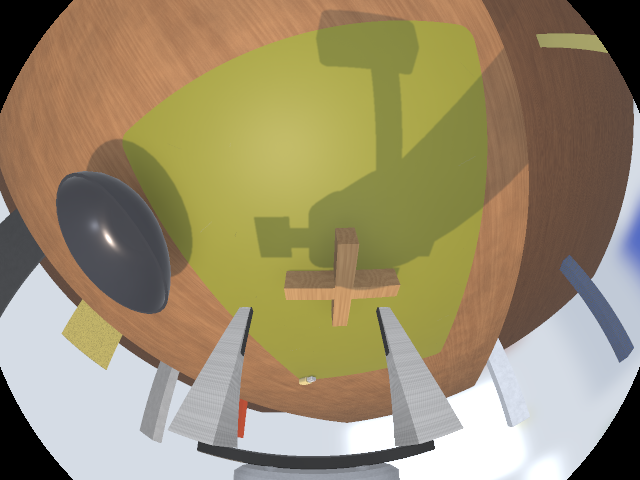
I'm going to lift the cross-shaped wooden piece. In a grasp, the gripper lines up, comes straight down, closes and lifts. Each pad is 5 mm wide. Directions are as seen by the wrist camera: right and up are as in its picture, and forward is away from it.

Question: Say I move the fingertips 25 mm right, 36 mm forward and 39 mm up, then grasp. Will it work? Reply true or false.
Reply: true

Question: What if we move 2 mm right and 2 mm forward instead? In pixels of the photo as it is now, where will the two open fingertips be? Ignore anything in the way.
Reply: (256, 308) and (378, 307)

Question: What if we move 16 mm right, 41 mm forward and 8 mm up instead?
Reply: (284, 285) and (382, 284)
